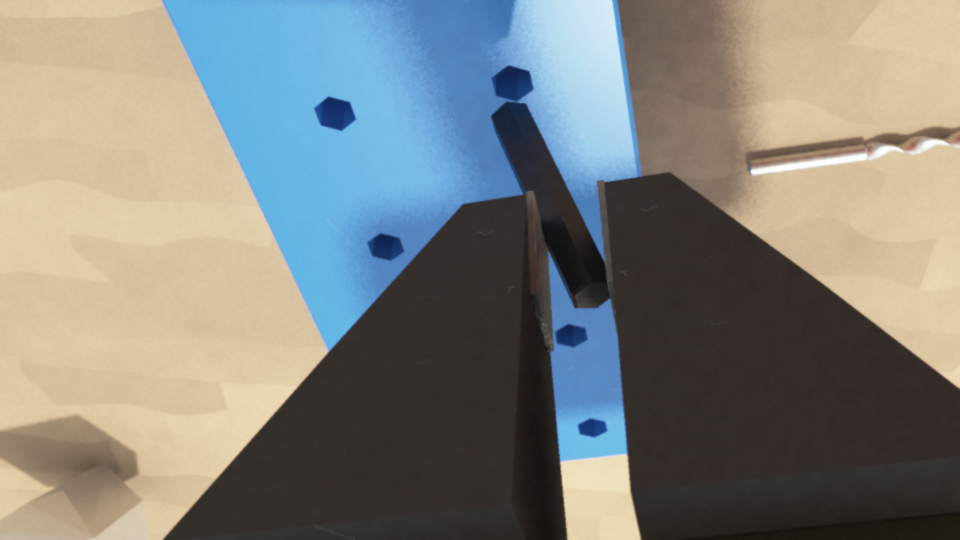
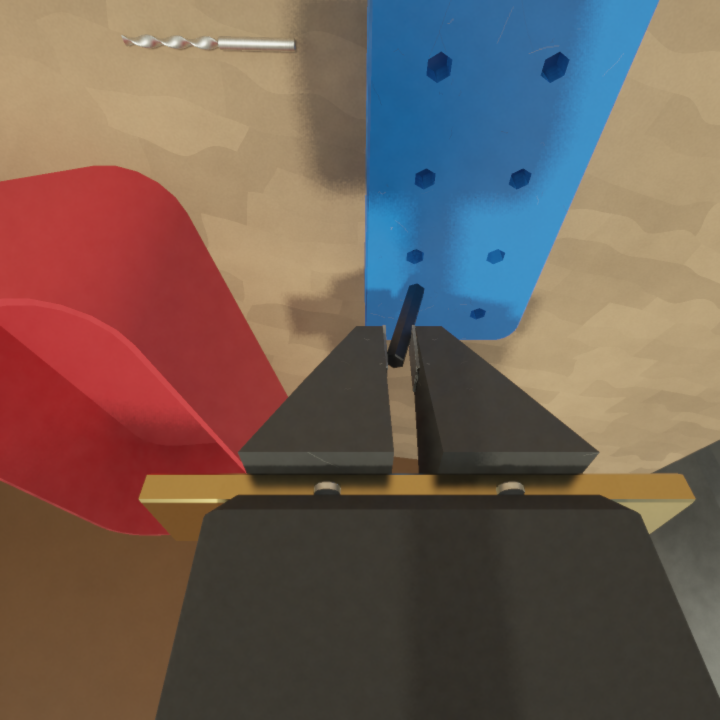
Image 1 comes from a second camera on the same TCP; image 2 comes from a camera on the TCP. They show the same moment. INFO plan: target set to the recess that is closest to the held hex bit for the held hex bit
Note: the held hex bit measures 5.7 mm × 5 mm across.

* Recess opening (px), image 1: (512, 83)
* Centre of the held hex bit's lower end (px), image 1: (509, 115)
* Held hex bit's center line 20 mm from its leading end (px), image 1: (557, 217)
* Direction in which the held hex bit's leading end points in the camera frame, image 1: [-0.27, -0.71, 0.65]
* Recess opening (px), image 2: (415, 256)
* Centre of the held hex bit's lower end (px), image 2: (416, 289)
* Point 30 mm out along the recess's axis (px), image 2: (423, 324)
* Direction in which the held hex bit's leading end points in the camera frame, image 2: [0.27, -0.70, 0.66]
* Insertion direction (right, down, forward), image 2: [0.00, -0.80, 0.60]
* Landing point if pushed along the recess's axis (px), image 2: (413, 264)
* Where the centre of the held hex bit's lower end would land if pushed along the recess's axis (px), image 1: (509, 64)
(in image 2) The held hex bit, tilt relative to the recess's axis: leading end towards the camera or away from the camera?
Away
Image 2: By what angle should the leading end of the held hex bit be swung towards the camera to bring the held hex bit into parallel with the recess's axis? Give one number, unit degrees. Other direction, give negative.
9.4
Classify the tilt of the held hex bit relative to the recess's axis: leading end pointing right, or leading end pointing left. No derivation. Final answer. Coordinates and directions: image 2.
Right
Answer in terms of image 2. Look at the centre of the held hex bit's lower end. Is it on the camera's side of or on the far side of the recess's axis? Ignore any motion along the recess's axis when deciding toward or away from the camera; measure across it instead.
Far side
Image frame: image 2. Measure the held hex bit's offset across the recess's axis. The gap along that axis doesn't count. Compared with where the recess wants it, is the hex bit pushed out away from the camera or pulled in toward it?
Pushed out
